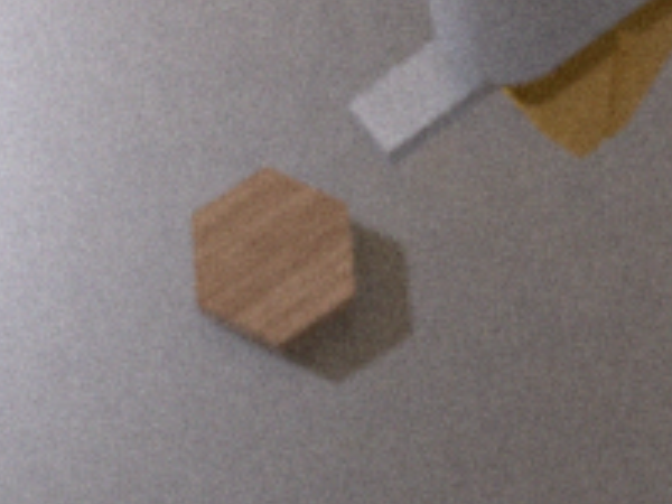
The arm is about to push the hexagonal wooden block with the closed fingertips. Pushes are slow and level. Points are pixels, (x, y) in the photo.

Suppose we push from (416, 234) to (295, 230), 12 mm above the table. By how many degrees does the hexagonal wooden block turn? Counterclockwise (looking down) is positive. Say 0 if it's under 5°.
32
